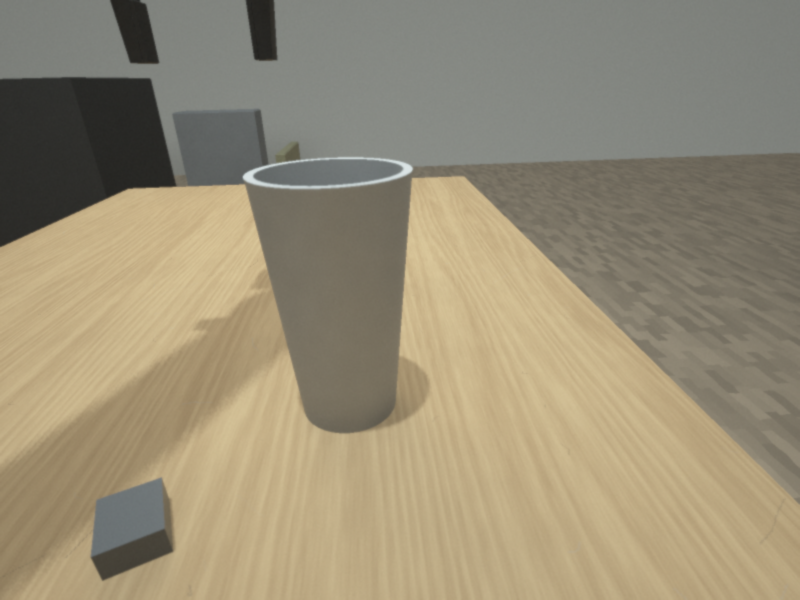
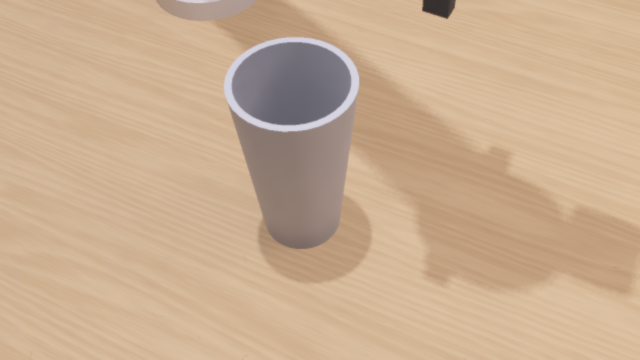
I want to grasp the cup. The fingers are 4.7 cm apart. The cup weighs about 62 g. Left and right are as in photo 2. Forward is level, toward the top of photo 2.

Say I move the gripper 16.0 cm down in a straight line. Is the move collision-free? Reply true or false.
false
